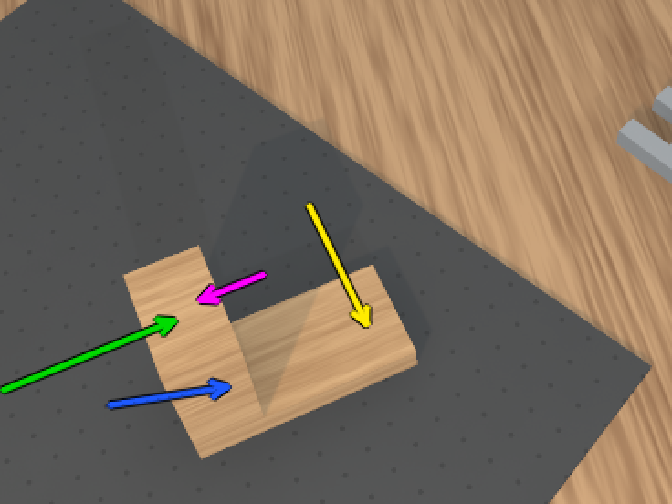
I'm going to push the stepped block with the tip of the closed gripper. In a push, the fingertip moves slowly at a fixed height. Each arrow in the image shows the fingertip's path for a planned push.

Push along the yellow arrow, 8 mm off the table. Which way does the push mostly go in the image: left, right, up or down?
down

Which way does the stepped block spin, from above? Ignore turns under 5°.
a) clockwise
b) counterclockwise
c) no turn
a
